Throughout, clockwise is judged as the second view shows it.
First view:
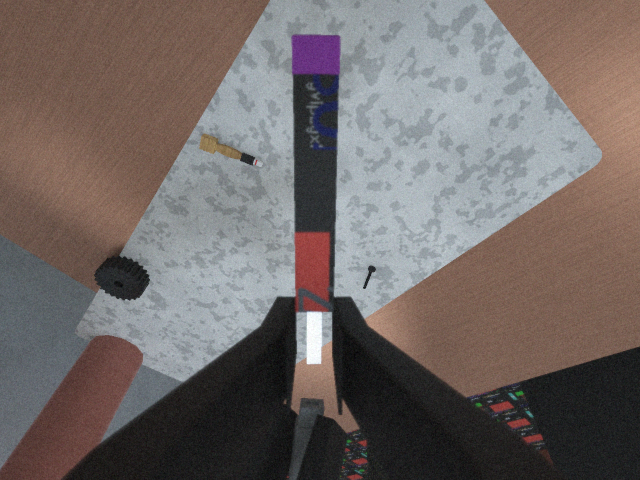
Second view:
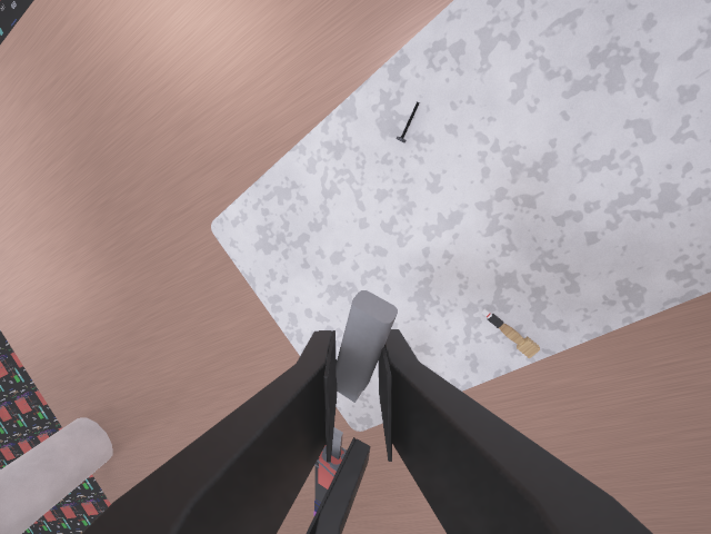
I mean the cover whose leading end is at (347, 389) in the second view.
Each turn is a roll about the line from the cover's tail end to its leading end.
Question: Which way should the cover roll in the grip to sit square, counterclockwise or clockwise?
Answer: counterclockwise
